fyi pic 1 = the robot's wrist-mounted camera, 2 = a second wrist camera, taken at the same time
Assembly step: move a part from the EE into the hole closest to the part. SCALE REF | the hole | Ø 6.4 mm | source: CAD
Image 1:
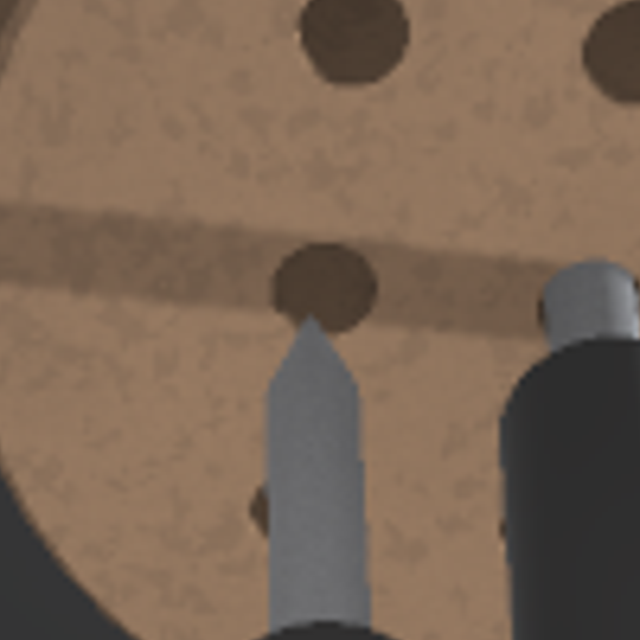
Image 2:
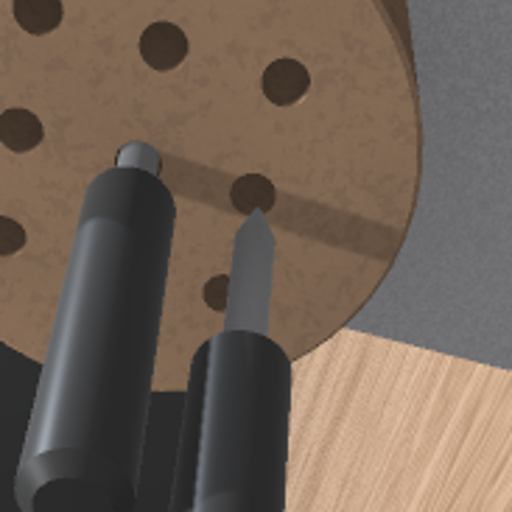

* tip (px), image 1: [310, 324]
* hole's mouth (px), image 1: [323, 290]
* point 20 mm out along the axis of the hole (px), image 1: [323, 484]
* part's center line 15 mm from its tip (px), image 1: [315, 467]
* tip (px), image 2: [257, 210]
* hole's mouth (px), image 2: [253, 195]
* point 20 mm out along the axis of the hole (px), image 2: [248, 272]
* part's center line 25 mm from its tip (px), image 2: [247, 313]
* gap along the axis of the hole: 3.7 mm
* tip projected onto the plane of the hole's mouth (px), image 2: [258, 196]
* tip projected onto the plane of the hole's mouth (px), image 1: [310, 290]
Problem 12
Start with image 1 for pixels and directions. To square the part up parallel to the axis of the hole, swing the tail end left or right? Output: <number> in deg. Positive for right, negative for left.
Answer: -1
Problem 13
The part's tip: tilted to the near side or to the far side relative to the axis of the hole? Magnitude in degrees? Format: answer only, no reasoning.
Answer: 1° to the far side
